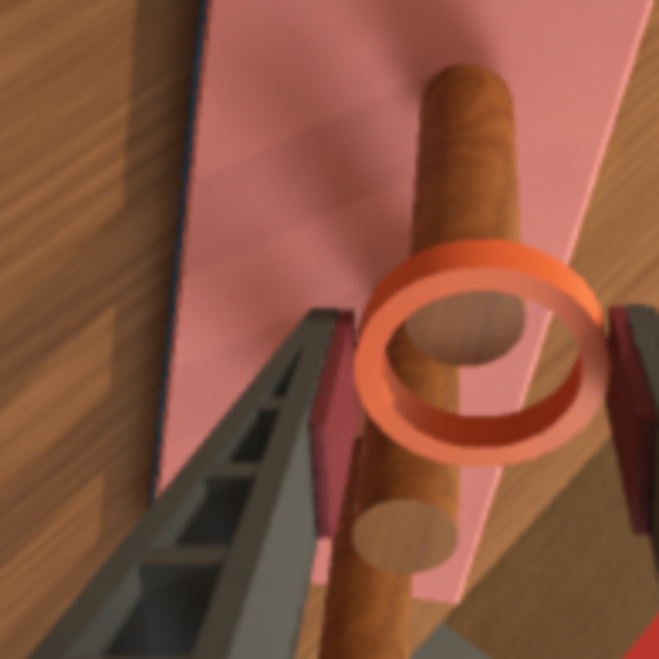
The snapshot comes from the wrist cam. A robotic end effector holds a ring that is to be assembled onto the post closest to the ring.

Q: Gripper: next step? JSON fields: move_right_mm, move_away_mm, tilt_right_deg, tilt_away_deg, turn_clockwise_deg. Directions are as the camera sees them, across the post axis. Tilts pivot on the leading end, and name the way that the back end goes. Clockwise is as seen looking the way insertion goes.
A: {"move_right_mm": -2.1, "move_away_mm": -1.4, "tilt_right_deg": 0, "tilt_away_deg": 0, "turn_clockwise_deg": 0}

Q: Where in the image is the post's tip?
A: (465, 320)

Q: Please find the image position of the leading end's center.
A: (482, 341)

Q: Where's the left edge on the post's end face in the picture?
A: (404, 320)

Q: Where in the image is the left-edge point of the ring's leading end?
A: (358, 341)

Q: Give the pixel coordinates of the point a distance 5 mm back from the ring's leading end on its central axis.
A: (482, 367)

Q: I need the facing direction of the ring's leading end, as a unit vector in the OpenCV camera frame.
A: [-0.02, -0.60, 0.80]

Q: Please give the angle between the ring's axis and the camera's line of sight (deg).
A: 37°

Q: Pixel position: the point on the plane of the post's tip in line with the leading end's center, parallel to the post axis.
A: (481, 329)
